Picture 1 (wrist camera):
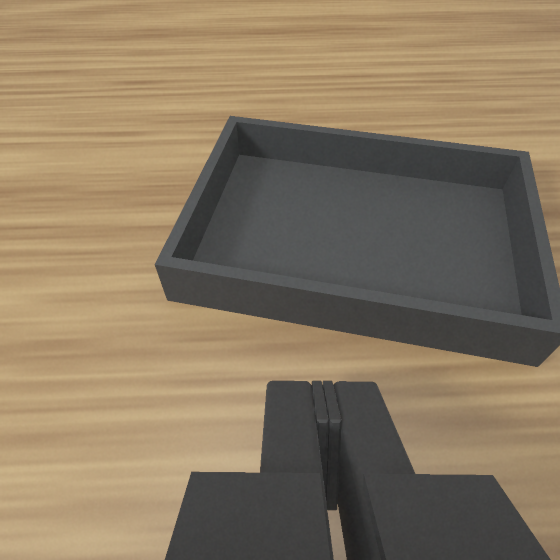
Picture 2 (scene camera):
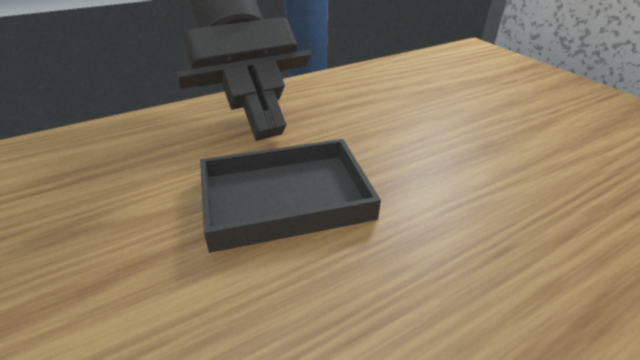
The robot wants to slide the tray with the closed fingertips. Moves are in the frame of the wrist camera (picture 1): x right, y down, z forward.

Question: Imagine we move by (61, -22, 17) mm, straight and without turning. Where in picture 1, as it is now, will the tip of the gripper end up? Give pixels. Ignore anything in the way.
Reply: (524, 328)

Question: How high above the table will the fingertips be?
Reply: 13 mm

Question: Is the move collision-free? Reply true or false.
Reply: false

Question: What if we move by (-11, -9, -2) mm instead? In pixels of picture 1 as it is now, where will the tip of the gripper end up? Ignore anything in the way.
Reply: (275, 386)

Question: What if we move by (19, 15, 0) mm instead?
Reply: (396, 479)
